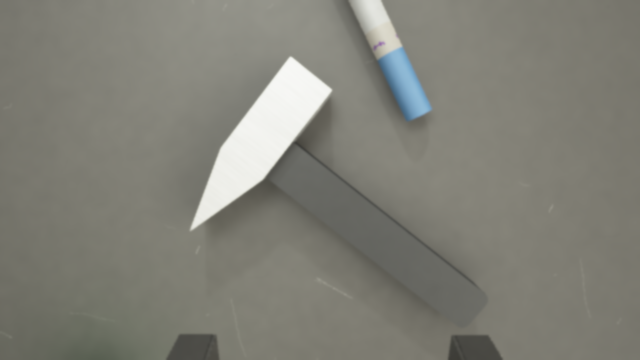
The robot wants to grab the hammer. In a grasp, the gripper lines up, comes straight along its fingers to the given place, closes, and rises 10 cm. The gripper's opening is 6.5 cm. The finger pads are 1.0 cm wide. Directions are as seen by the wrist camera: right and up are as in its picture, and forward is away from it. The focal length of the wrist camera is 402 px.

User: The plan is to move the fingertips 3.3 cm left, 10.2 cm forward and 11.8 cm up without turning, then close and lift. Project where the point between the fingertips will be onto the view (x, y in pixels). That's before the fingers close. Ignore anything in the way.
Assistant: (264, 48)

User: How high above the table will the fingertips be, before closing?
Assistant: 2.9 cm

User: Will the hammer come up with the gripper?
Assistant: No.

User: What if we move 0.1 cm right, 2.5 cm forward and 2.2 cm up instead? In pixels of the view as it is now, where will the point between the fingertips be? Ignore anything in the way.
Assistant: (334, 252)

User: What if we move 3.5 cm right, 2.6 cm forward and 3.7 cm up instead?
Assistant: (430, 211)

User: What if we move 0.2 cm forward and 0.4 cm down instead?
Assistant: (333, 359)

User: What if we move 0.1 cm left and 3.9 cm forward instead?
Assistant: (327, 305)
